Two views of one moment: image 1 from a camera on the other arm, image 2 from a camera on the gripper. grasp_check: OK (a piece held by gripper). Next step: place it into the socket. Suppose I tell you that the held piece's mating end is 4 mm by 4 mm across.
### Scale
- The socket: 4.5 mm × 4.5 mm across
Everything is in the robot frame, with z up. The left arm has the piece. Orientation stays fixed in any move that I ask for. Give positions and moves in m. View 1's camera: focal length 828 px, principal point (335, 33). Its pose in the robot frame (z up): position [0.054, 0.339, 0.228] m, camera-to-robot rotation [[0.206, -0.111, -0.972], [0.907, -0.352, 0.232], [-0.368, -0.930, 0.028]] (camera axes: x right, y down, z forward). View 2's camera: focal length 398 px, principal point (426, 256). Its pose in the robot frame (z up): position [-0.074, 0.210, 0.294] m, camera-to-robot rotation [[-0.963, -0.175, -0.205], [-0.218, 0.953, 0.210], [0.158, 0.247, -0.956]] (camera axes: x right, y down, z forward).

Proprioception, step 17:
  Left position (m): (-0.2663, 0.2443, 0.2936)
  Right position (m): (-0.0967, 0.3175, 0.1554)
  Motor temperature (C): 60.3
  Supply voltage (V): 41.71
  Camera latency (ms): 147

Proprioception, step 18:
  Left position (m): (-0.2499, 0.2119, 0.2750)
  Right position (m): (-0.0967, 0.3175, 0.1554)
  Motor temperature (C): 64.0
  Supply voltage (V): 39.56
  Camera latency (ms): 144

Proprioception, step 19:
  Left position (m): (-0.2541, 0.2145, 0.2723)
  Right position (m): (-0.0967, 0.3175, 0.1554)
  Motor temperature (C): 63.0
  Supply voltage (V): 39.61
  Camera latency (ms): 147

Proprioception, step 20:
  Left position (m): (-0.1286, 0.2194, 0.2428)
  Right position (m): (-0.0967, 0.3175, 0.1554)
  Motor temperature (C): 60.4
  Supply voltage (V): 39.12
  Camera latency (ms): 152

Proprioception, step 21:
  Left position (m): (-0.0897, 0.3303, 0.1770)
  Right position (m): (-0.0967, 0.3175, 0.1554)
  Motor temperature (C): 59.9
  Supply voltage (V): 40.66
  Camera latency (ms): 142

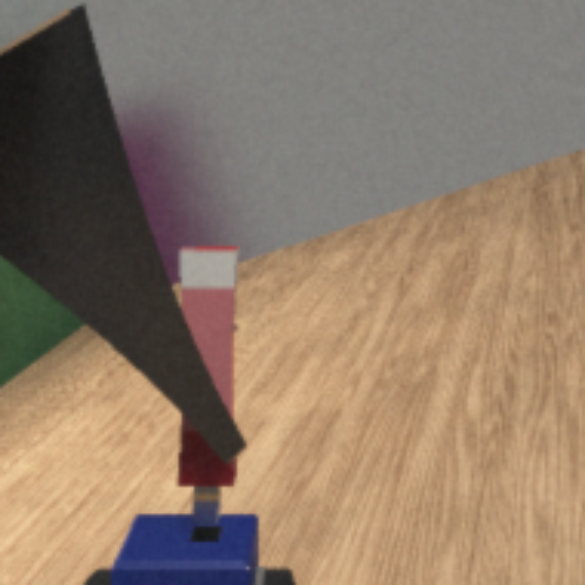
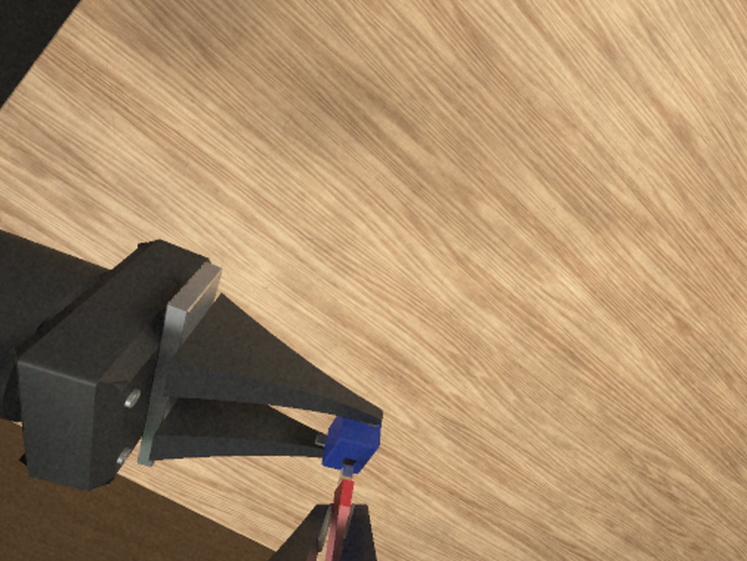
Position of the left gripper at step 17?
(-0.2663, 0.2443, 0.2936)

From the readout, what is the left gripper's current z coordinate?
0.1770 m
